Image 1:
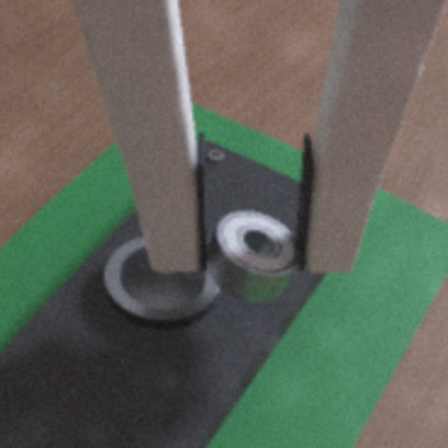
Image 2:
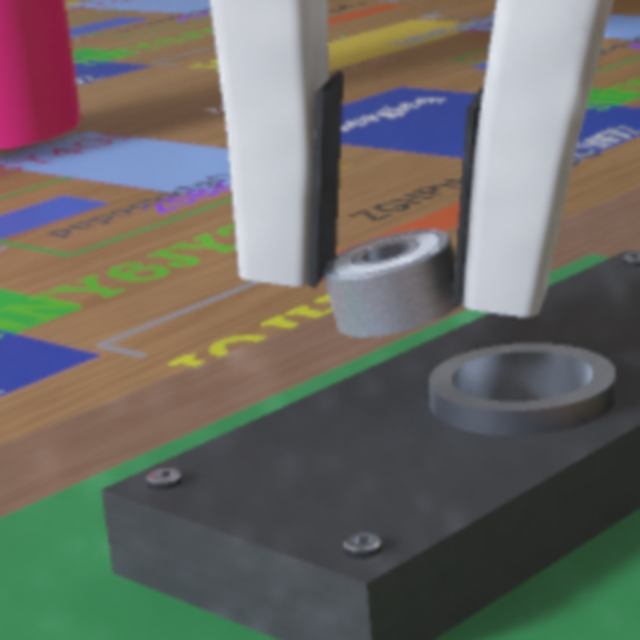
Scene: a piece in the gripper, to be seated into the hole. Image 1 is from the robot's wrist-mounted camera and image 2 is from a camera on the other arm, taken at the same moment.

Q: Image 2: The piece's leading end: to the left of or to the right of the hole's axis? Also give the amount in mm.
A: 15 mm left
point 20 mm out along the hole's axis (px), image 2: (514, 227)
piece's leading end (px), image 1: (245, 269)
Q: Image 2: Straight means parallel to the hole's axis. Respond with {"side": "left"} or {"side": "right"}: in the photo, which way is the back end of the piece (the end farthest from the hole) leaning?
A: {"side": "left"}
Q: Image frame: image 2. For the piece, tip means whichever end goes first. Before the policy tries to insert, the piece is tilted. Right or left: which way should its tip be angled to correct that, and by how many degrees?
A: Left, 10 degrees
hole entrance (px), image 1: (162, 275)
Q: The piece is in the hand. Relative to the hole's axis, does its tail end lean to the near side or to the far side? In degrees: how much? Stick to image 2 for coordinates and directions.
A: 0 degrees
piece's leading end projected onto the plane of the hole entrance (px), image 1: (239, 293)
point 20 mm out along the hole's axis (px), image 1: (170, 207)
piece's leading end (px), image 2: (401, 310)
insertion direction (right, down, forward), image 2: [0.08, 0.94, 0.34]
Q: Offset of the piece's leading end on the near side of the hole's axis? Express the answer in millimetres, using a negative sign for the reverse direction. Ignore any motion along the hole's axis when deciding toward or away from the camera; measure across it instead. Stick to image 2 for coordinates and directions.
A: -7
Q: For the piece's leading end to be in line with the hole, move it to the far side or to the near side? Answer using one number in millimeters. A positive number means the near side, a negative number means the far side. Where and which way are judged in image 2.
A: 7
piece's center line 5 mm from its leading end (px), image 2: (391, 275)
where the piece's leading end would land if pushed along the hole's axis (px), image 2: (405, 365)
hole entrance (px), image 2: (521, 375)
